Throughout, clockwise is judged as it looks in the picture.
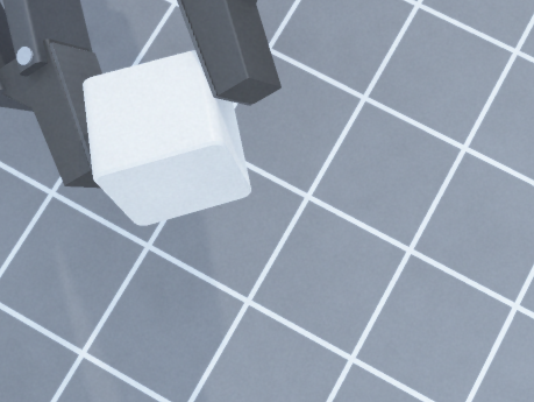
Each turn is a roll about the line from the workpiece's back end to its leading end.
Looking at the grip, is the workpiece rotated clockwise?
Yes
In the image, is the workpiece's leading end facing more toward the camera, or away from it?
Toward
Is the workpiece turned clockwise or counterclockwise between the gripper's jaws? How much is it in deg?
Clockwise, 24°
